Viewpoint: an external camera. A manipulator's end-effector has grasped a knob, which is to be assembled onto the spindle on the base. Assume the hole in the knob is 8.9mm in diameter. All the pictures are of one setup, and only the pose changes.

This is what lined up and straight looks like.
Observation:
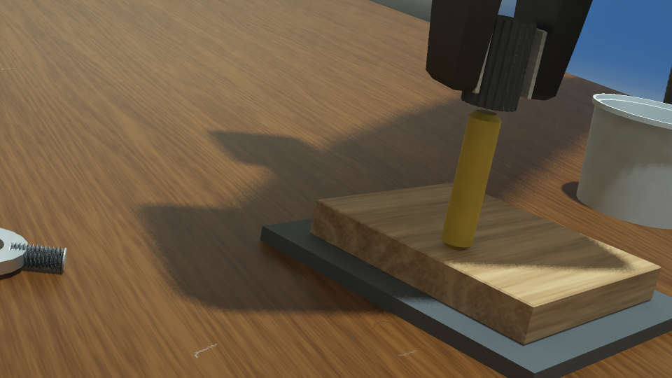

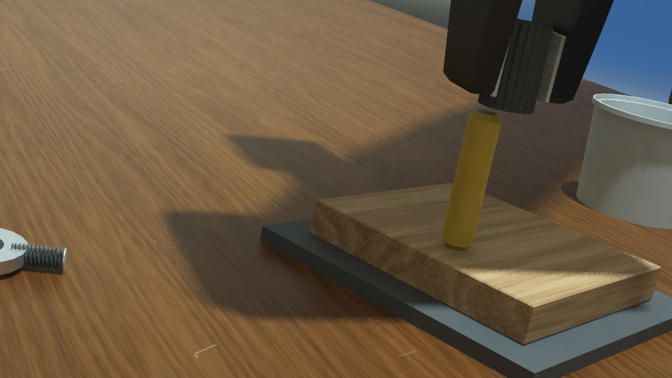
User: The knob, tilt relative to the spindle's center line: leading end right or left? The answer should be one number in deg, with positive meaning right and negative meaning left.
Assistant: 0.7
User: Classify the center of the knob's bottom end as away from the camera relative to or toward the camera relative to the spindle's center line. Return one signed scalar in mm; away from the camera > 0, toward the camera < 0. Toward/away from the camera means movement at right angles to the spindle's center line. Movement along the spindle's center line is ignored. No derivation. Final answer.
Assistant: 2
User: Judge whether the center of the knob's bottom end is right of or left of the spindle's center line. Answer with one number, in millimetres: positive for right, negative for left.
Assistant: 4
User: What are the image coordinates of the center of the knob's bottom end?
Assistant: (505, 107)
